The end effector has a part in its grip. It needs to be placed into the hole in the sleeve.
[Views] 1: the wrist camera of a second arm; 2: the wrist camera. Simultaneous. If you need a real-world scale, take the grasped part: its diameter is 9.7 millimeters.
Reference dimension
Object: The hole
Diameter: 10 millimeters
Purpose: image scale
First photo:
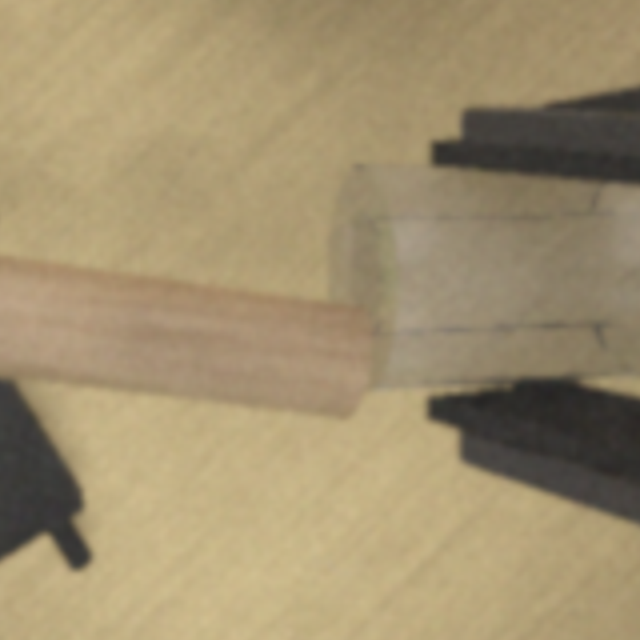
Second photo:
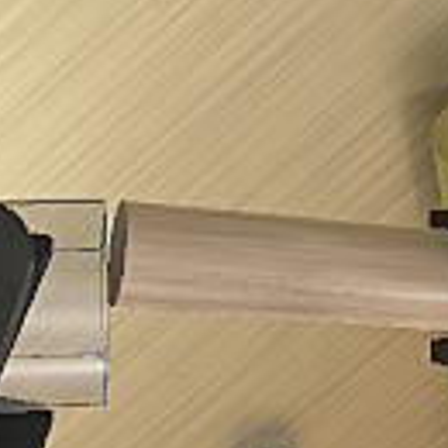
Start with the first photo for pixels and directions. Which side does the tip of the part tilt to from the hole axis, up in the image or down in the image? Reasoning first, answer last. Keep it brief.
Tip at (353, 362)
20 mm back along its center line: (125, 332)
If it were straight, that would be at (122, 373)
The difference has a component of 40.9 px up in the image
At about 12.24 px/mm, that's 40.9 / 12.24 = 3.3 mm
Its rear end leans asin(3.3 / 20) = 9° that way, so its tip points down in the image
So: Down

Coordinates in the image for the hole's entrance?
(360, 277)

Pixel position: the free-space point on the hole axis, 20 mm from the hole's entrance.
(132, 284)

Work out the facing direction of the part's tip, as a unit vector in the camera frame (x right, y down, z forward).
[0.94, 0.17, 0.30]

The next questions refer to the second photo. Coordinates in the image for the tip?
(117, 253)

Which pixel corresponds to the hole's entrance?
(104, 301)

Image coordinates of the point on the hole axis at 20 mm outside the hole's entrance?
(314, 294)

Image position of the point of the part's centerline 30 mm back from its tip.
(424, 278)

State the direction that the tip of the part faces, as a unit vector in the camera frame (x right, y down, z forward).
[-0.94, -0.12, -0.32]

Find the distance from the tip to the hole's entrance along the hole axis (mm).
1.0 mm

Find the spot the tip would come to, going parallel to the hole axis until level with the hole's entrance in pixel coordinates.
(106, 253)

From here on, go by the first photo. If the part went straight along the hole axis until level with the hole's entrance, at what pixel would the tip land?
(364, 361)

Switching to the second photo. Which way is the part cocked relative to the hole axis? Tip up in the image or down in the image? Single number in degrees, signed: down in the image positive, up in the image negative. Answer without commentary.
-6

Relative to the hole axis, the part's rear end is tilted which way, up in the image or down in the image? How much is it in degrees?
Down, 6 degrees
